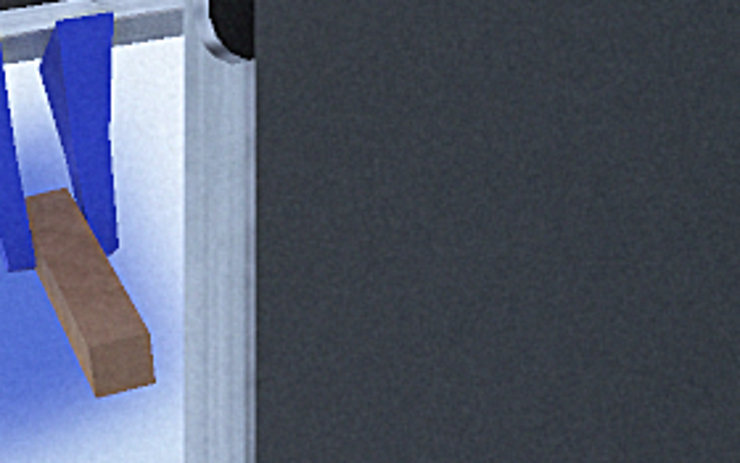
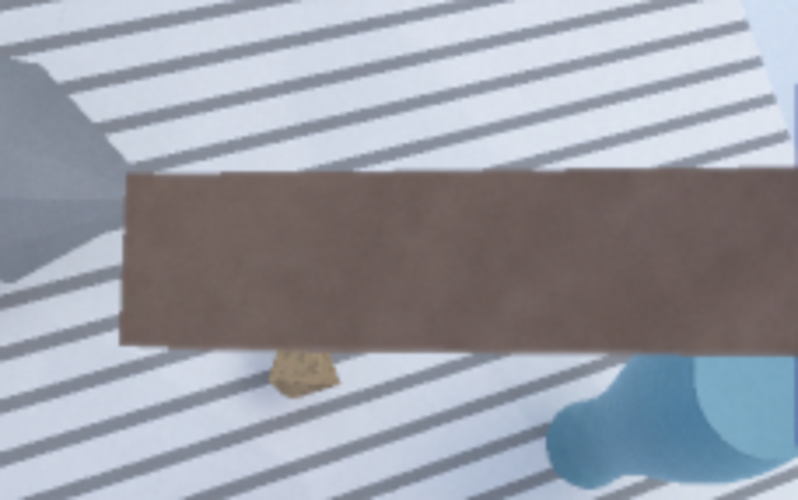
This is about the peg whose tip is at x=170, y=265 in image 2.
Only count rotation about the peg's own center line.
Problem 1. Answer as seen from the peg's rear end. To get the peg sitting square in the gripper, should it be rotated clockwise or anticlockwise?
anticlockwise

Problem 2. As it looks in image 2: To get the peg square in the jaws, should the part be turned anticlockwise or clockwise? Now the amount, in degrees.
anticlockwise, 4°

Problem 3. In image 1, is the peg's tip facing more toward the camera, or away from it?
toward

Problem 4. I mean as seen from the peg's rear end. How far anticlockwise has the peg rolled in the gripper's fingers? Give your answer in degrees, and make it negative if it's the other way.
-4
